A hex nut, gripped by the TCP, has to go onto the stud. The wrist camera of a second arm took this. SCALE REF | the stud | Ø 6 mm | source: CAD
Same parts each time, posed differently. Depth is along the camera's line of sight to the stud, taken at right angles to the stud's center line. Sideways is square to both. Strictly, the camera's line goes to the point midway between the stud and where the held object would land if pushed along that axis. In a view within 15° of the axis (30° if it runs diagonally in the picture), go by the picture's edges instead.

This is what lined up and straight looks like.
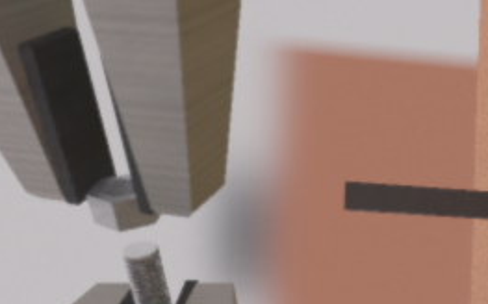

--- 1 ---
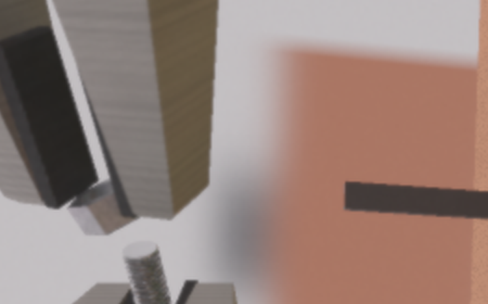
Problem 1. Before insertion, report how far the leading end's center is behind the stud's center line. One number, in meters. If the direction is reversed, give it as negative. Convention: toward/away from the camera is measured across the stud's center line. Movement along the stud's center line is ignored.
-0.0024
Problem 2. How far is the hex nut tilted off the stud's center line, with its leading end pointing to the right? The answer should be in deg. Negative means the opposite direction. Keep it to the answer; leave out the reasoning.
+17
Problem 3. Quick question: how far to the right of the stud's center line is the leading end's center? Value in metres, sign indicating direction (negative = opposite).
-0.0018
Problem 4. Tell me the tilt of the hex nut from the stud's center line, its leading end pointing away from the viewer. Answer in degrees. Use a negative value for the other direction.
-9
